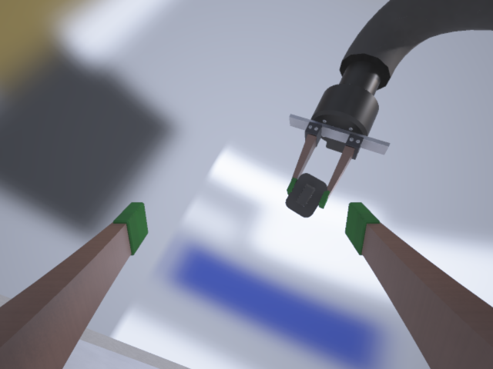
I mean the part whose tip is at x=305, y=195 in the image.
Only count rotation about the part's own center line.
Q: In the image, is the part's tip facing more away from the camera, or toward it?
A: Toward
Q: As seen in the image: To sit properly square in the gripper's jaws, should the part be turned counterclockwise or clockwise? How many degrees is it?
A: Counterclockwise, 8.9°
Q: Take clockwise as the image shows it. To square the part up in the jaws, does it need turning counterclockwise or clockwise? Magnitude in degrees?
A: Counterclockwise, 8.9°
